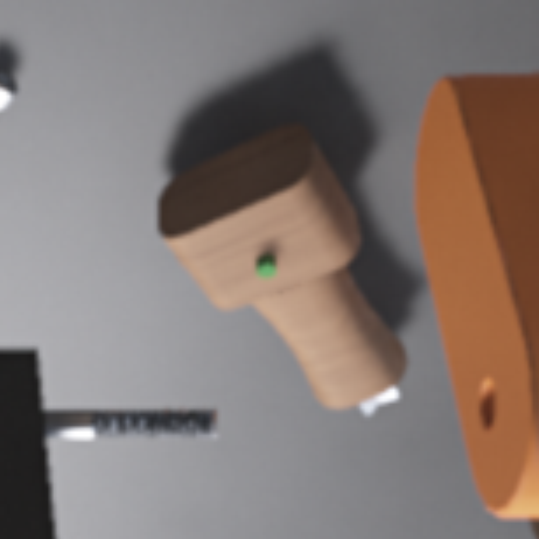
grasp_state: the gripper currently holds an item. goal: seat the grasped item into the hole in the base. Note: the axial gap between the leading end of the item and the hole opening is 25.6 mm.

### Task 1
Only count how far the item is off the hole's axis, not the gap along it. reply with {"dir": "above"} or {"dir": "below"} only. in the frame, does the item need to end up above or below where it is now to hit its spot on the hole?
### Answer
{"dir": "above"}

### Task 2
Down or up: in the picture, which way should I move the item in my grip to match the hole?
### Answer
up

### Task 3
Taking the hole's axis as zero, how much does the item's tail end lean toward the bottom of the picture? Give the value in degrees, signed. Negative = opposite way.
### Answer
0

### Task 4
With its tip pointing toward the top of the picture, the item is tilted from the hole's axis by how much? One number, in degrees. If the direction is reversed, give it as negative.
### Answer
0

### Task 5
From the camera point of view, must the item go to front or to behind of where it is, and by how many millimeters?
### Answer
To front, 2 mm

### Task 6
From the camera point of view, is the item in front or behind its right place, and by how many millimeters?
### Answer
Behind, 2 mm

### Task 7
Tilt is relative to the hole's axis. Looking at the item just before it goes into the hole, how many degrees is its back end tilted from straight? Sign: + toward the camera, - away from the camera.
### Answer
-11°

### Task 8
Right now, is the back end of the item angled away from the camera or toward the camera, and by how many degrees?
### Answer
Away from the camera, 11 degrees
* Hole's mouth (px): (487, 405)
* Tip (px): (216, 422)
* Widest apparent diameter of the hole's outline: 45 px
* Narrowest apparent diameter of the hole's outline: 14 px
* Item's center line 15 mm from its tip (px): (70, 423)
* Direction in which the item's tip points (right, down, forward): [0.96, 0.00, -0.27]
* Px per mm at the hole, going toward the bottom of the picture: 10.4
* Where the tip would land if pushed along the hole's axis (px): (480, 422)
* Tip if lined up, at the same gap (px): (217, 406)
